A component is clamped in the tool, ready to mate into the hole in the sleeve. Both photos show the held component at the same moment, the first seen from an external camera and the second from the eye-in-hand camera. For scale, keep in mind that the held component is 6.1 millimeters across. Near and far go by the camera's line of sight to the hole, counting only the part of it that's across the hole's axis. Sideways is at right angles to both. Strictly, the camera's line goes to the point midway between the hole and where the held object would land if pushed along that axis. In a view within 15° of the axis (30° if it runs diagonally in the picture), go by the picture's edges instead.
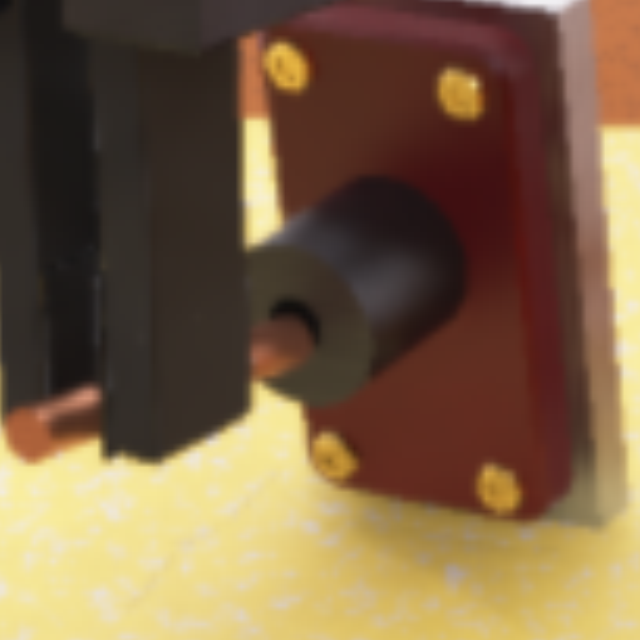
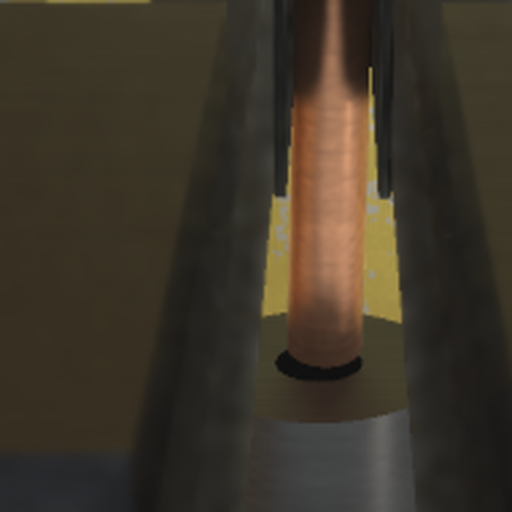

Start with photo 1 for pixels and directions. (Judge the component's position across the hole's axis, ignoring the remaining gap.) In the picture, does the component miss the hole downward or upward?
It misses downward in the picture.
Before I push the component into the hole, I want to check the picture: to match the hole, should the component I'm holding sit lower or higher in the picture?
higher
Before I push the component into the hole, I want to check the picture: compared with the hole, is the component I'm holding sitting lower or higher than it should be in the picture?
lower
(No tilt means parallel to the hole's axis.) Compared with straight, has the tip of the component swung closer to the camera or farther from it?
farther
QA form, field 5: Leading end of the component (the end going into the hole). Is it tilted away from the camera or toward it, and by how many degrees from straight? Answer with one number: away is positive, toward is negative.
6°
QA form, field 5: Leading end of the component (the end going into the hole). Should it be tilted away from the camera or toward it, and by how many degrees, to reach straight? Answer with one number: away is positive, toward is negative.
-6°
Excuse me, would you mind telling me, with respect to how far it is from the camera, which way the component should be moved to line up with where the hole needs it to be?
Nearer the camera
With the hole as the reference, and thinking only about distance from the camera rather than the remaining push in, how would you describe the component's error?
Further from the camera than the target
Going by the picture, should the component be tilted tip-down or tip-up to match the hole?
tip-up
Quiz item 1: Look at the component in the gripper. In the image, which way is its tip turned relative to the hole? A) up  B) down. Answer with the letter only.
B
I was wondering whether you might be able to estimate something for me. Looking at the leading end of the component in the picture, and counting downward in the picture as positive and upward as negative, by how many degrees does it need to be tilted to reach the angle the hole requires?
-9°
